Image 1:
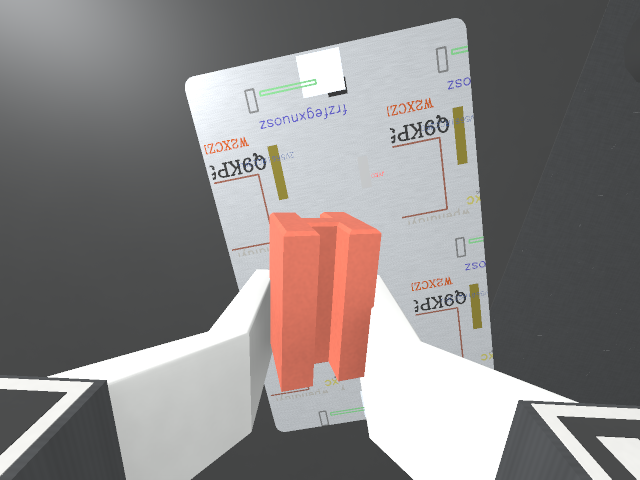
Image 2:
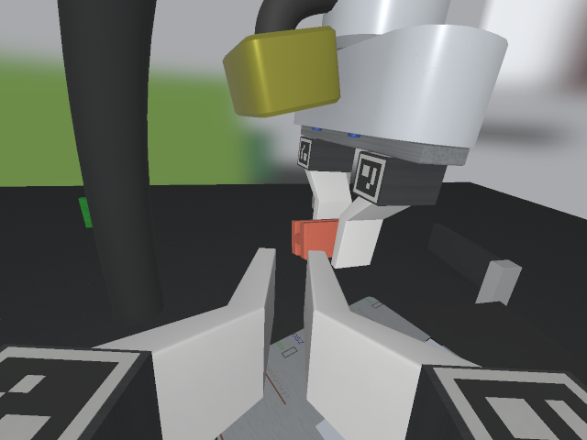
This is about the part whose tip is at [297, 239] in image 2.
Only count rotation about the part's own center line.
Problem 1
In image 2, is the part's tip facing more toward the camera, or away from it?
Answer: Toward

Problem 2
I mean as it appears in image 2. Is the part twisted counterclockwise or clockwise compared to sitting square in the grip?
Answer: Counterclockwise

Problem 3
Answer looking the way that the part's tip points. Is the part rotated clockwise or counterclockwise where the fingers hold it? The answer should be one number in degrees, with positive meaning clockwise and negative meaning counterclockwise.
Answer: 17

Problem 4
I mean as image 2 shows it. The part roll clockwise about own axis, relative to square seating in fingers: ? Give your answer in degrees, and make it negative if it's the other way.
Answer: -17
